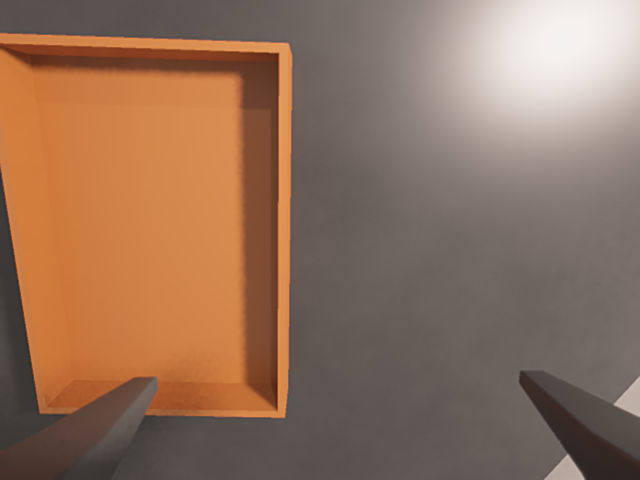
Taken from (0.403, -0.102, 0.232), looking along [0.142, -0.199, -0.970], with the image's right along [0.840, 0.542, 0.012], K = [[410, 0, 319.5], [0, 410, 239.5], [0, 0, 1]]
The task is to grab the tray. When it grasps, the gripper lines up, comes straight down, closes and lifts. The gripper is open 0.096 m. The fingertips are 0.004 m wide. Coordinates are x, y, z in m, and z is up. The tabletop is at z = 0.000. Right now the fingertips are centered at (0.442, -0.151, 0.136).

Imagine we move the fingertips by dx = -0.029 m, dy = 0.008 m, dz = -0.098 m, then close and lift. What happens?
The fingers miss it, and close on air.

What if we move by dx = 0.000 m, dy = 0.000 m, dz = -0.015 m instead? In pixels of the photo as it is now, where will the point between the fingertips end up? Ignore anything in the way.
(336, 350)

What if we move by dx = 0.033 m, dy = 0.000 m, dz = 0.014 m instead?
(454, 474)

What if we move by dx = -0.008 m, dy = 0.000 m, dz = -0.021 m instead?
(314, 328)

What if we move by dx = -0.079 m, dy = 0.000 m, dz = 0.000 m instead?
(62, 221)
